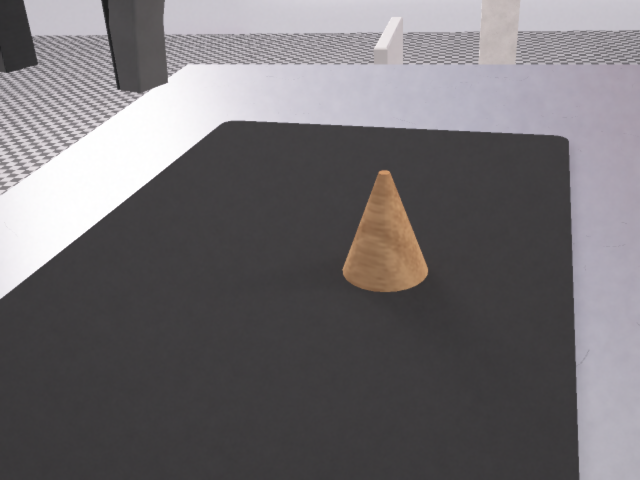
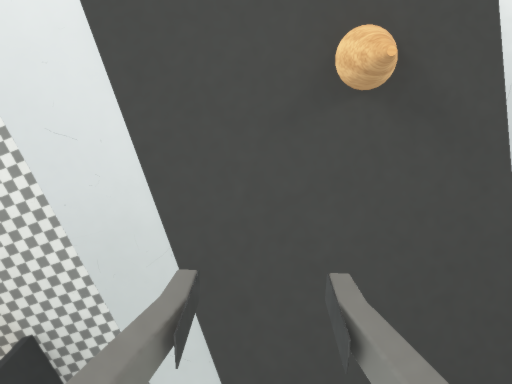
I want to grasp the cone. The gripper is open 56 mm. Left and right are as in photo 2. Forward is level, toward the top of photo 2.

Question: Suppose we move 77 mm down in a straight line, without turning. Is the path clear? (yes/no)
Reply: yes
